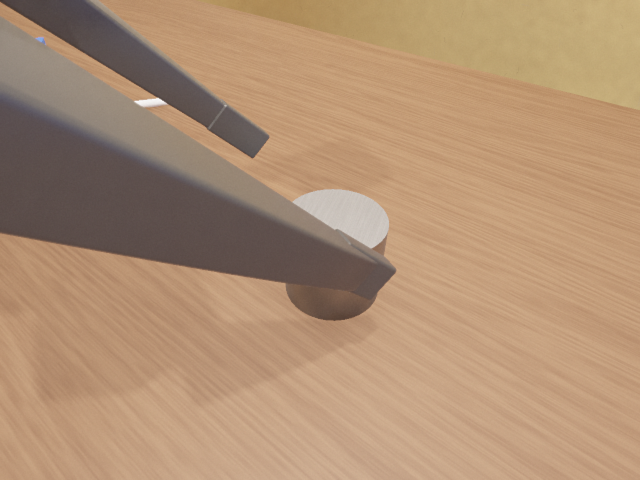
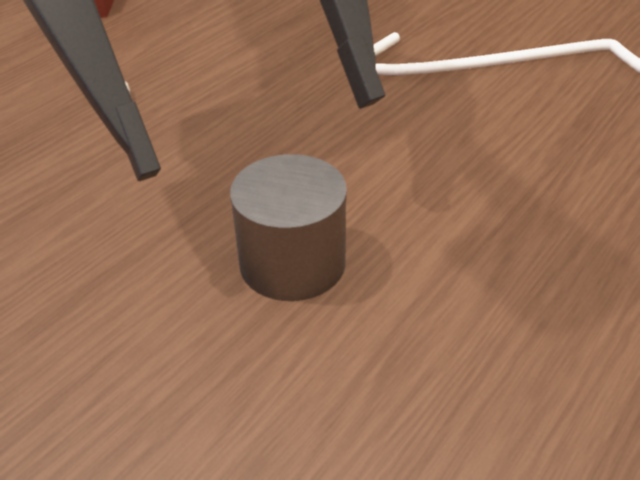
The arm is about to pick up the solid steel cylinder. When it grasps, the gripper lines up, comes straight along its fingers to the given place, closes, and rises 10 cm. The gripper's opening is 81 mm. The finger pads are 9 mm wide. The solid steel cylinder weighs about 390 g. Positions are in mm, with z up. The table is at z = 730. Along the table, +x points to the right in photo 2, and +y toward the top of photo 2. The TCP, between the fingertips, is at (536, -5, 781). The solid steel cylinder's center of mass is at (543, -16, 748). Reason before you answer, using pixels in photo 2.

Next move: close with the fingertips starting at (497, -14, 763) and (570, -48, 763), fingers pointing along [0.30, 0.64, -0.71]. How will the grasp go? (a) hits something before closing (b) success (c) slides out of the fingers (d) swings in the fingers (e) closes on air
Open fingertips: (162, 194) and (367, 257)
Their height above the table: 33 mm
Way in: clear.
The fingers overlap it by 5 mm from their tips.
They meet a corner or a slope.
That's too steep for friction to hold.
Answer: c
